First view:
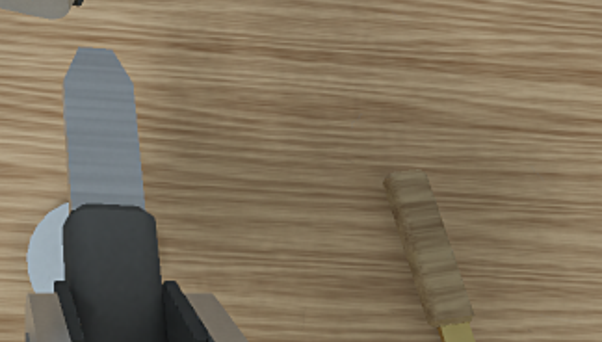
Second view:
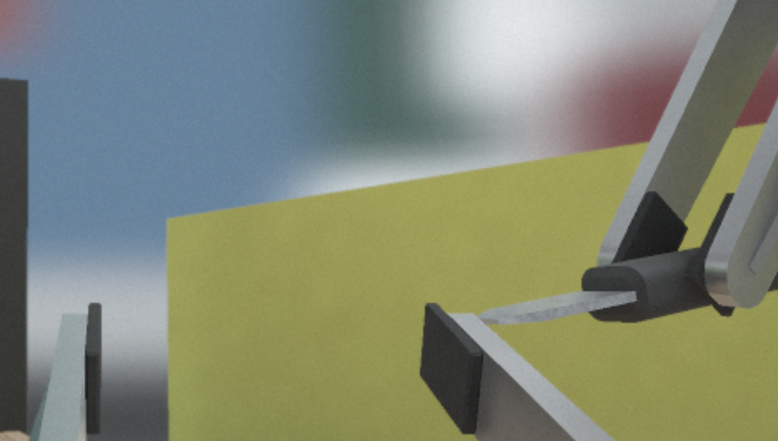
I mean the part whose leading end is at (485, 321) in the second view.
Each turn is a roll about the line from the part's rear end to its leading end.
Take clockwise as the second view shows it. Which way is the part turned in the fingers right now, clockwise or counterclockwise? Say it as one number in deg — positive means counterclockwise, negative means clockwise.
7
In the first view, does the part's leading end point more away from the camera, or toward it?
away
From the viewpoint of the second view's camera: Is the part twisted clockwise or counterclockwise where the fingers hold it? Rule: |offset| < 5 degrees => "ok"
counterclockwise
